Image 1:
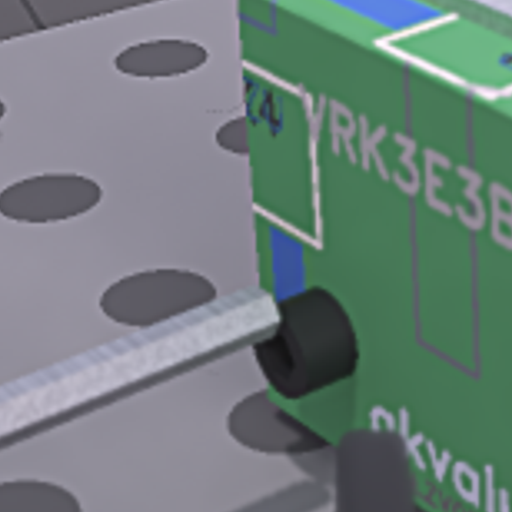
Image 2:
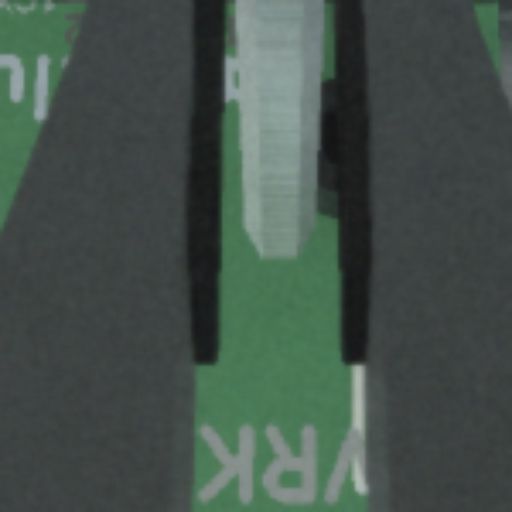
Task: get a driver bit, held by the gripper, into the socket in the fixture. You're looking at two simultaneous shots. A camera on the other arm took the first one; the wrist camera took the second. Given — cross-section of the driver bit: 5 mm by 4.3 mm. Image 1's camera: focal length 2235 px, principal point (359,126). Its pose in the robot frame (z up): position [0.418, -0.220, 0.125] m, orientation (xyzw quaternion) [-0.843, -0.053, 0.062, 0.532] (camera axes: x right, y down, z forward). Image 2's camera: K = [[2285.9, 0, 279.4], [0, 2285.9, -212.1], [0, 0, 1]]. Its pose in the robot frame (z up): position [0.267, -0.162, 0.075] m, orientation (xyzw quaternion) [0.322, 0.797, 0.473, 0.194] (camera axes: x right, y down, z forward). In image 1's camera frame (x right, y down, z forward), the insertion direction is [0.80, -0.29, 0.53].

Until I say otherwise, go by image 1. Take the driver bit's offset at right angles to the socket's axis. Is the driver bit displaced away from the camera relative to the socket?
No

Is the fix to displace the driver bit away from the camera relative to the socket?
Yes

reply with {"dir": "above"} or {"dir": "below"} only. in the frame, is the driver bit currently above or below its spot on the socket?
{"dir": "above"}

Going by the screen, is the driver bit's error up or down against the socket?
The error is up on the screen.
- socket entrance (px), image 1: (278,353)
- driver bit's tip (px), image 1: (267,309)
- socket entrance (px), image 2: (348,134)
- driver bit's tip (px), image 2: (279,229)
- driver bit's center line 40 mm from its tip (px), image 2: (279,9)
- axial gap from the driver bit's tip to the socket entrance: 4 mm
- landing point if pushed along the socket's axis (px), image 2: (279,247)
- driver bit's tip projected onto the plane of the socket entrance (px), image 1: (304,293)
